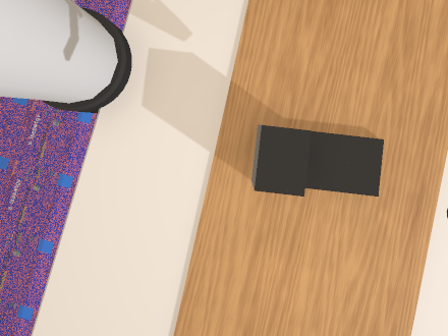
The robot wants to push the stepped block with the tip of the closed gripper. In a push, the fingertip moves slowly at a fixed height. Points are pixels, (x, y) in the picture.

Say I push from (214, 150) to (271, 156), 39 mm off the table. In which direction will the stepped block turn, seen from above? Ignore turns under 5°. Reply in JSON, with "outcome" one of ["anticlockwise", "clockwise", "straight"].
{"outcome": "straight"}
